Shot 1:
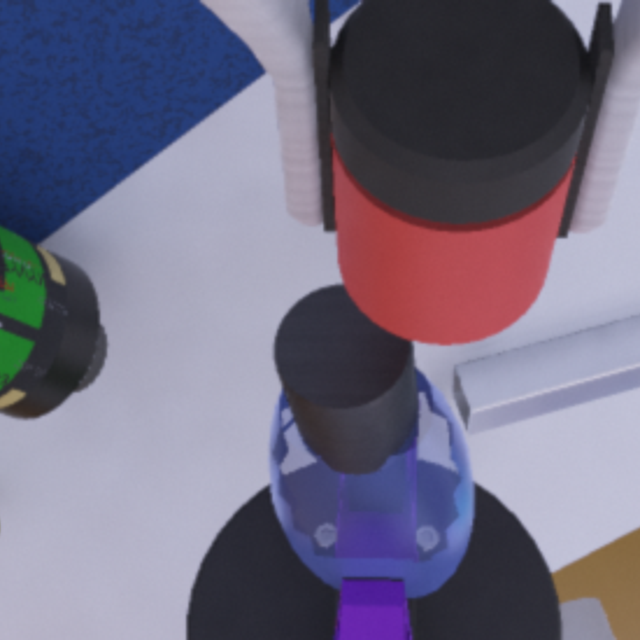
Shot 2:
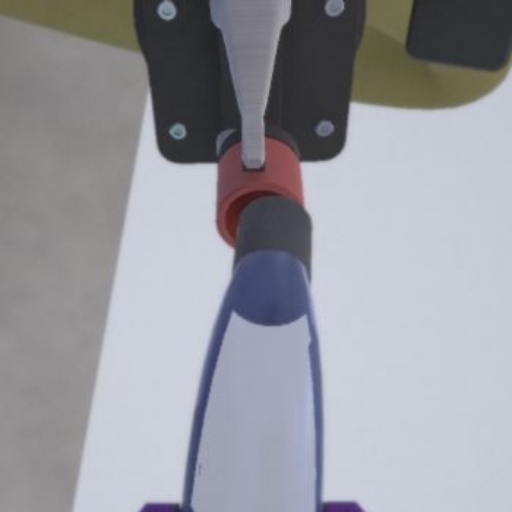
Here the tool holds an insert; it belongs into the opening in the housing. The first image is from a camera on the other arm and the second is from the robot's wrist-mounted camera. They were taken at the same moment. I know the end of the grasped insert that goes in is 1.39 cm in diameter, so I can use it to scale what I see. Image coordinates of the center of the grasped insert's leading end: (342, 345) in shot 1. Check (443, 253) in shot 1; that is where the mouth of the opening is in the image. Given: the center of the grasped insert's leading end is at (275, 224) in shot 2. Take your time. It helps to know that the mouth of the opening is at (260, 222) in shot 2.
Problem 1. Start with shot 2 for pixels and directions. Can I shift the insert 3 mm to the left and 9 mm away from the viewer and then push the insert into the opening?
Not yet. Swing the insert's tail end 5° to the right and 4° toward the viewer, pivoting on its tip. Then make that move, and guide it straight in.
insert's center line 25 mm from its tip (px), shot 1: (362, 434)
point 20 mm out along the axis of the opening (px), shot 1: (432, 361)
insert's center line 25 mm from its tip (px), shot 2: (267, 326)
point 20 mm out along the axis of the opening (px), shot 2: (262, 287)
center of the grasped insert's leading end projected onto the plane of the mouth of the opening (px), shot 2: (273, 184)
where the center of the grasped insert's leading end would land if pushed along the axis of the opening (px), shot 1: (339, 274)
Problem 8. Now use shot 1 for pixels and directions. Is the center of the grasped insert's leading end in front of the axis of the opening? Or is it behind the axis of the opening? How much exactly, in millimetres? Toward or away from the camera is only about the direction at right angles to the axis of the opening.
2 mm in front
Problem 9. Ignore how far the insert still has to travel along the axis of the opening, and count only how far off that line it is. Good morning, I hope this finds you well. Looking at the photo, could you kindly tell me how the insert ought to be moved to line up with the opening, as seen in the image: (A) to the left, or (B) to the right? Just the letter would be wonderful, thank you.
B
